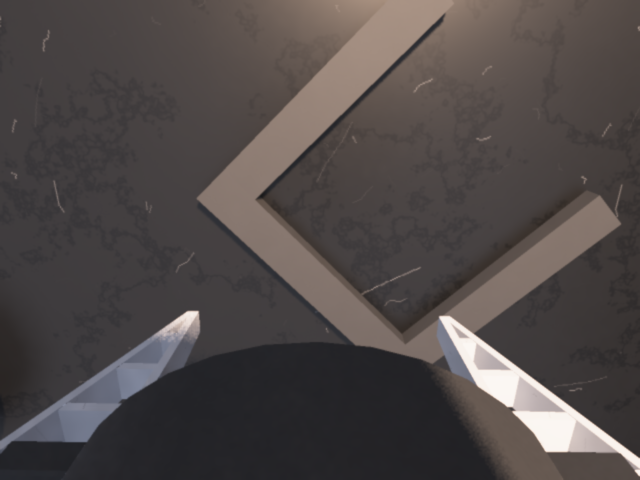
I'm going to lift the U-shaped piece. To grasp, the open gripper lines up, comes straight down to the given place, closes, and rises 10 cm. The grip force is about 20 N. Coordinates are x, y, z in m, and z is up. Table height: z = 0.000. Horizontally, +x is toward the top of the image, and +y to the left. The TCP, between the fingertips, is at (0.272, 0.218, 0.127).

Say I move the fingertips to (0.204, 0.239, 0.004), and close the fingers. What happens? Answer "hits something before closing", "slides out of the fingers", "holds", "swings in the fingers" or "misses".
hits something before closing
